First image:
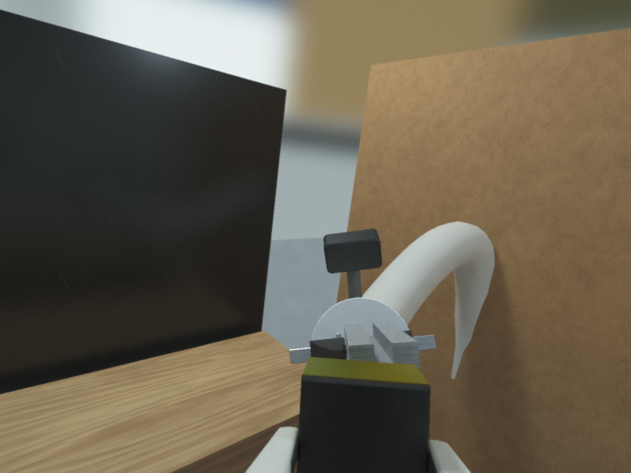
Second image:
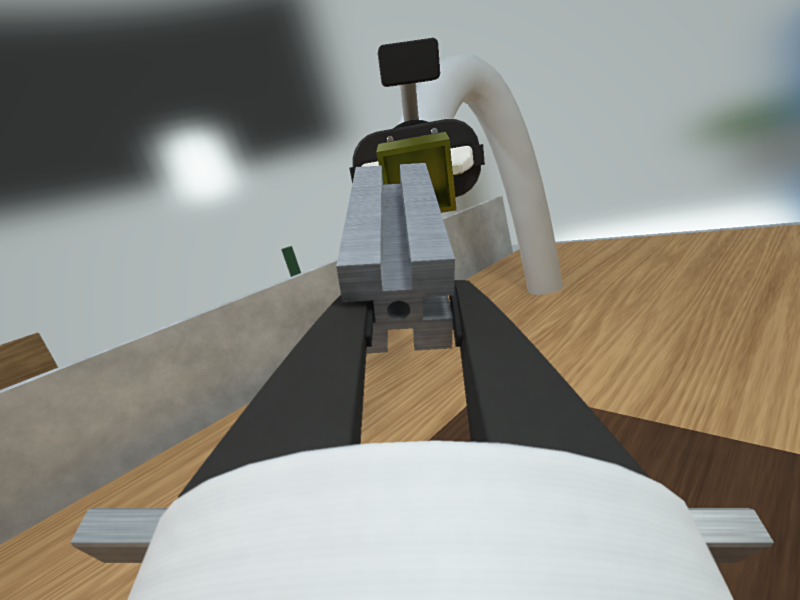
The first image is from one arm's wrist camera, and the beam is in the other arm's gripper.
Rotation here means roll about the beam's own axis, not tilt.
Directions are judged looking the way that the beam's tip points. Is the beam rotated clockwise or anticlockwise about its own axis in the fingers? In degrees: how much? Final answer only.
3° anticlockwise
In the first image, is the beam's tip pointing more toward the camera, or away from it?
toward
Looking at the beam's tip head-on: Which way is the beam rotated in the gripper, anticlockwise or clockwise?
clockwise
